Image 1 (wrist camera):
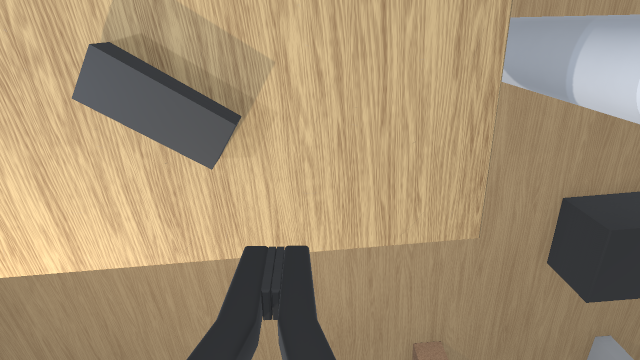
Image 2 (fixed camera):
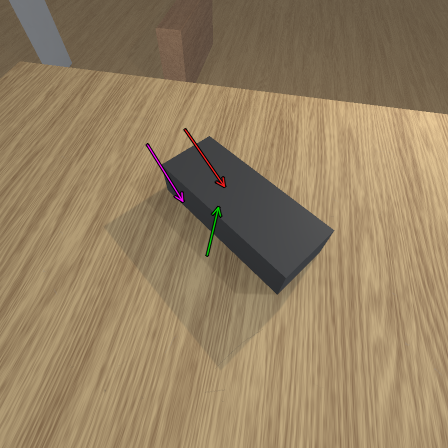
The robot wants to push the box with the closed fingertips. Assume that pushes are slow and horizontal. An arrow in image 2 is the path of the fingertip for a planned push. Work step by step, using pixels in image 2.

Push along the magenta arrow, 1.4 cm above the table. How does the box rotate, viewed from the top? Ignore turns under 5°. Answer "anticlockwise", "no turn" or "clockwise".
Center of mass: (240, 207)
Path: (147, 144) to (182, 201)
Looking along the push, its line passes 3.1 cm right of the center of mass.
Pushing on the right turns it counterclockwise.
Answer: anticlockwise
